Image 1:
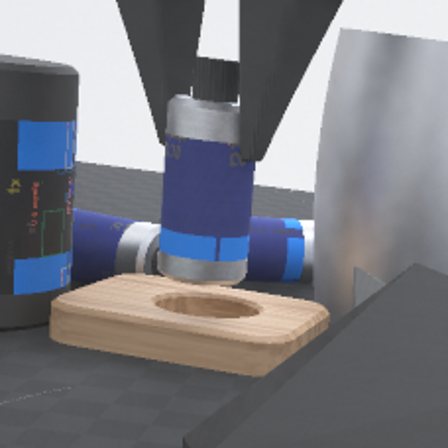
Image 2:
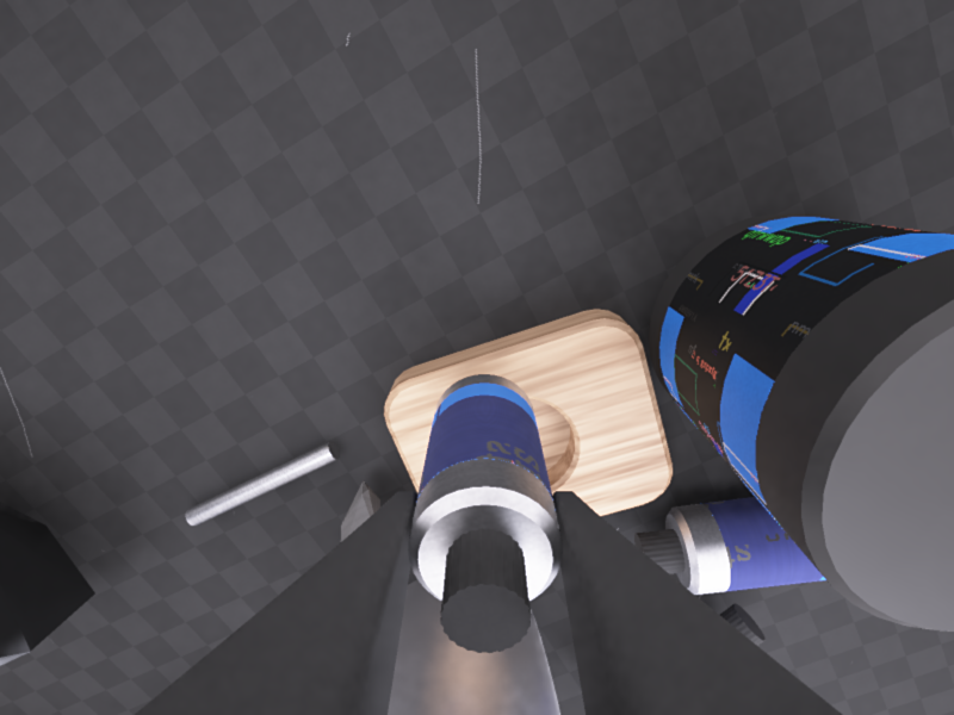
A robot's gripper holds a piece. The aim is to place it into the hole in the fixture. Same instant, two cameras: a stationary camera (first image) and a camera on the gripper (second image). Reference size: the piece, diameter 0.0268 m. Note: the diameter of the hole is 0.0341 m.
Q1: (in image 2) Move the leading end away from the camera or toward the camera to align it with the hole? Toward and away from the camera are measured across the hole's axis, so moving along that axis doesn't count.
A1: Away
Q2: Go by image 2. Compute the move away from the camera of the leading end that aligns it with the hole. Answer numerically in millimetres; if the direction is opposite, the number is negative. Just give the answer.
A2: 18.5
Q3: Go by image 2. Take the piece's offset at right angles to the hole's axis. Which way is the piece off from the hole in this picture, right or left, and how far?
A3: Left, 9.3 mm
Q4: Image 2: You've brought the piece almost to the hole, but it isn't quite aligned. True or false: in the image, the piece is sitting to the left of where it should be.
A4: True
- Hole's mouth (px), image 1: (207, 304)
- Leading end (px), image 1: (201, 278)
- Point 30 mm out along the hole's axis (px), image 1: (214, 213)
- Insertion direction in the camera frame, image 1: [-0.13, 0.96, 0.27]
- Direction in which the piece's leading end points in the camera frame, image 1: [-0.13, 0.96, 0.27]
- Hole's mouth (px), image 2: (519, 450)
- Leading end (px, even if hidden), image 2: (484, 417)
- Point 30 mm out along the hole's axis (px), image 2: (528, 512)
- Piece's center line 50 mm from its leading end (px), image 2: (485, 545)
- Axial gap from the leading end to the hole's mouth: 12.7 mm
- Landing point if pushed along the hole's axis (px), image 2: (484, 397)
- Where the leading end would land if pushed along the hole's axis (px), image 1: (198, 318)
